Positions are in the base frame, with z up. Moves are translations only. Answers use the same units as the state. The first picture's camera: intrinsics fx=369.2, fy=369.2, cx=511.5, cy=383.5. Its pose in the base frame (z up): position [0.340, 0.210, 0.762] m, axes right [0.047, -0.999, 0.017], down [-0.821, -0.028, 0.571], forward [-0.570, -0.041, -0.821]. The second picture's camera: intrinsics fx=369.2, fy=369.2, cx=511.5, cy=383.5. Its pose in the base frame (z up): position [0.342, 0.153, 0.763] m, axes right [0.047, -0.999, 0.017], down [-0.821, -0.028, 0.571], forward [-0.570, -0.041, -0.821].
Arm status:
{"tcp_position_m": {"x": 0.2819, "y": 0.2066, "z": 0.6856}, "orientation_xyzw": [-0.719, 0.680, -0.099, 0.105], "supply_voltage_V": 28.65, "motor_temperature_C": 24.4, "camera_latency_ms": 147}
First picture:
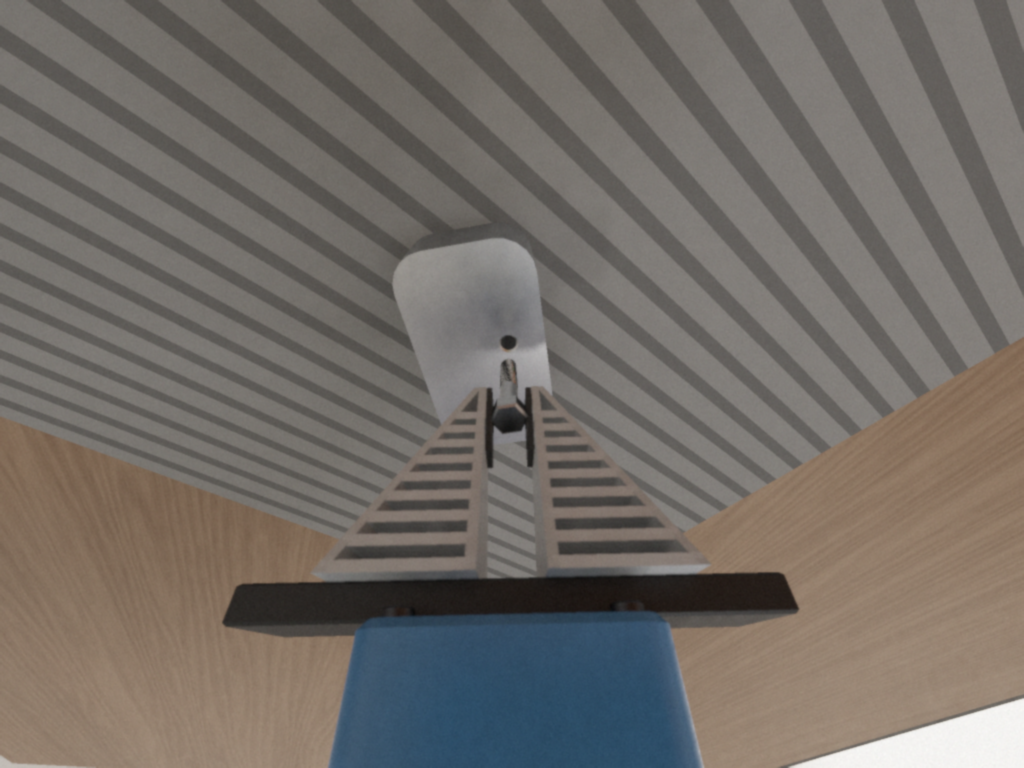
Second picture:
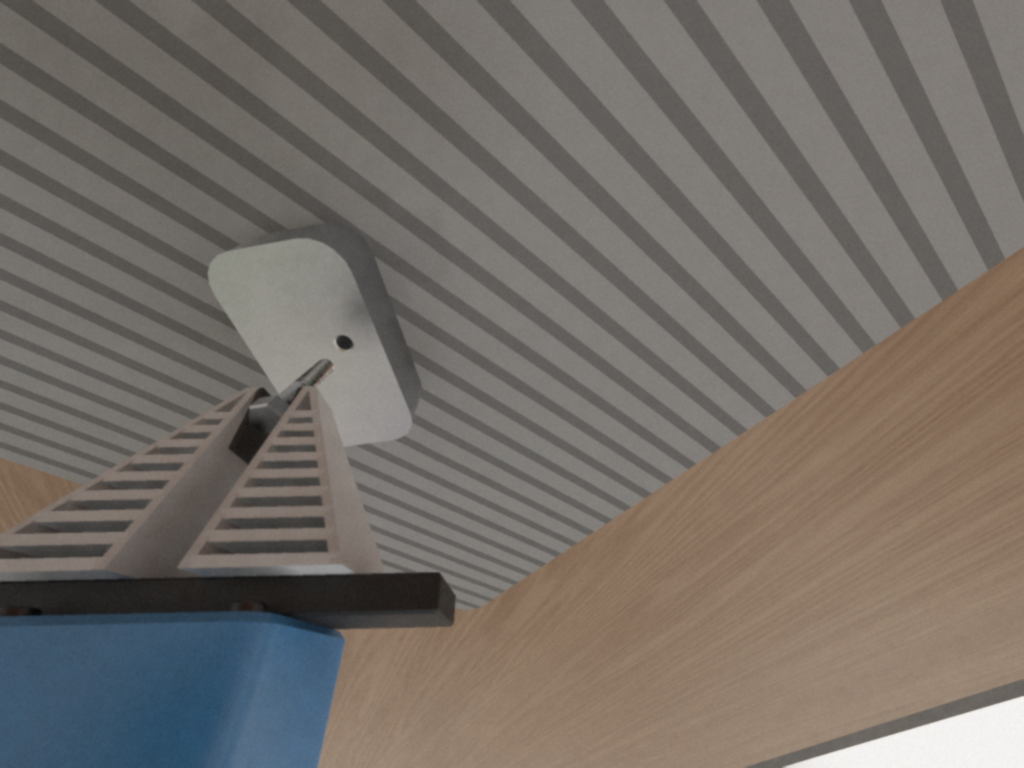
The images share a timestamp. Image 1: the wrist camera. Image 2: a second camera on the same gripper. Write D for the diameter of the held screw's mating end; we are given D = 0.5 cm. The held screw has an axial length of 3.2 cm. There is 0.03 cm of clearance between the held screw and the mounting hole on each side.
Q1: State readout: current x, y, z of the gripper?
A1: {"x": 0.2819, "y": 0.2066, "z": 0.6856}

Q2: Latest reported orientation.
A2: [-0.719, 0.680, -0.099, 0.105]

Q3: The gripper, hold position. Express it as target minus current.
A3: {"x": 0.0000, "y": 0.0000, "z": 0.0000}

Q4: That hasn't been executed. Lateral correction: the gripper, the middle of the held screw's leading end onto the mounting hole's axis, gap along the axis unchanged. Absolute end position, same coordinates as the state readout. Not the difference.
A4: {"x": 0.2817, "y": 0.2064, "z": 0.6856}
